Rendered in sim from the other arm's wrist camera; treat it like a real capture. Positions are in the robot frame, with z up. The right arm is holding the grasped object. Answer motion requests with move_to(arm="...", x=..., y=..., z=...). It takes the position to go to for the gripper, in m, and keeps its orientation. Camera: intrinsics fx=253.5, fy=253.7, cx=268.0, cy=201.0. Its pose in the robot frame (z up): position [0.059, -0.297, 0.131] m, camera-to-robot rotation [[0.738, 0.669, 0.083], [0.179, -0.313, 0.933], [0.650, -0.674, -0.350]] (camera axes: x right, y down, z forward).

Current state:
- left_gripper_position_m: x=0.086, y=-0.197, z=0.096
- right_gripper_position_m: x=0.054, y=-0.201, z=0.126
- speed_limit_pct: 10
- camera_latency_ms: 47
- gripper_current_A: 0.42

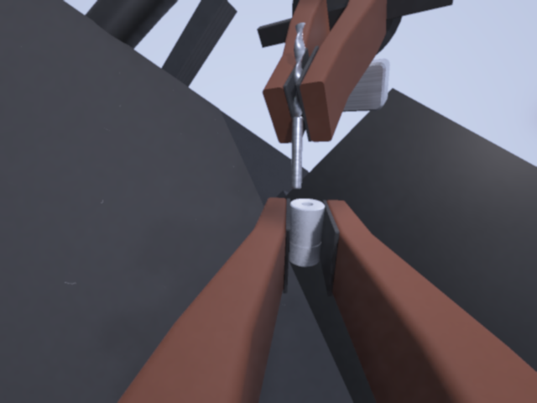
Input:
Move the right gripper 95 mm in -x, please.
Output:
move_to(arm="right", x=-0.041, y=-0.201, z=0.126)
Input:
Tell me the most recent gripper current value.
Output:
0.42 A
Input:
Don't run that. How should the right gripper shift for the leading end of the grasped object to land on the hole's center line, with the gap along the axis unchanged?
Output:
move_to(arm="right", x=0.057, y=-0.198, z=0.129)
